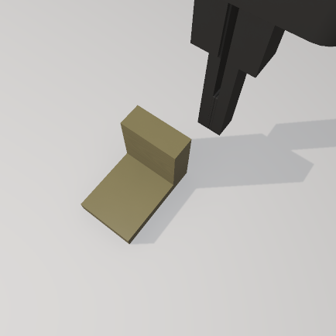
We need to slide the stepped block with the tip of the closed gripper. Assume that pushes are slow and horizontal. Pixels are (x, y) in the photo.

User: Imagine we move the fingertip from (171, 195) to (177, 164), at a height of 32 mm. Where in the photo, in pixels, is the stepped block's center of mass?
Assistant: (146, 166)

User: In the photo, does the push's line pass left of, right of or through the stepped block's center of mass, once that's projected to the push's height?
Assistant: Right of it

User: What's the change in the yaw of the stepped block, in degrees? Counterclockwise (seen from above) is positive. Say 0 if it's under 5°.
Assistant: 23
